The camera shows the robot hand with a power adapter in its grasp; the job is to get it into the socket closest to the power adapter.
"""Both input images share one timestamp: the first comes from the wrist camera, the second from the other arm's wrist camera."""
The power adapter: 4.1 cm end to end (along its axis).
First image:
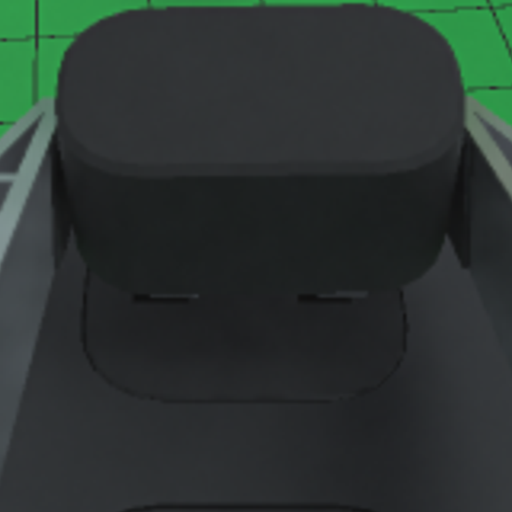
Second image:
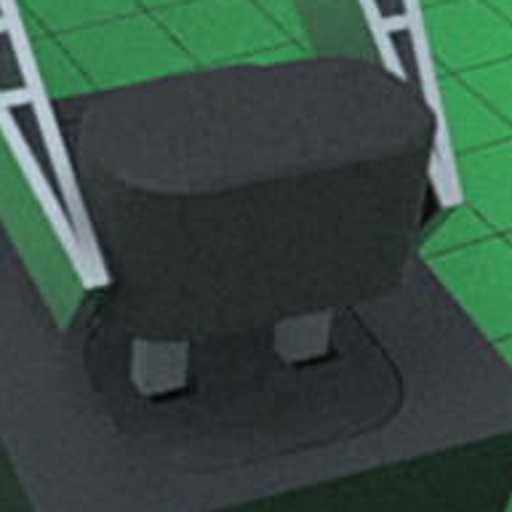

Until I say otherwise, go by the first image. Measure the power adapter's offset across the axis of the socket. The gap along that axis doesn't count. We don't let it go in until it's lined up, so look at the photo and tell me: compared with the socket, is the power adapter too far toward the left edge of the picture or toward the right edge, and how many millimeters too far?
Toward the right edge, 2.0 mm

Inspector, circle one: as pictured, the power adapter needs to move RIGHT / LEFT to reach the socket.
Left

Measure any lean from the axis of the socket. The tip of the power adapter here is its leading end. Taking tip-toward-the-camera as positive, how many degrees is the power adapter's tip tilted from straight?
-5 degrees

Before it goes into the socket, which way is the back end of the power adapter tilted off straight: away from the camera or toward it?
The back end is tilted 5° toward the camera.
